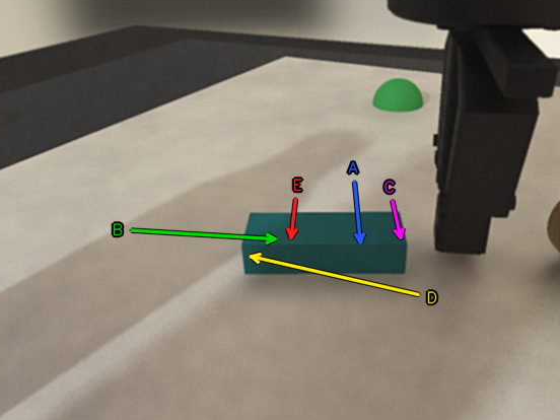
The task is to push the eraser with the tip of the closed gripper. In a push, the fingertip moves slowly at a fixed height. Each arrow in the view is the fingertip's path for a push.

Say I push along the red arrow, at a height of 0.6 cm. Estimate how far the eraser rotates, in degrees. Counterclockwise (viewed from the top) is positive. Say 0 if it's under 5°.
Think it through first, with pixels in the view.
The push goes from (295, 199) to (291, 237).
In the view, it goes mostly down.
The center of mass is at (324, 241).
The push's line passes left of the center of mass.
Pushing down, left of the center of mass, turns it counterclockwise.
Answer: 28
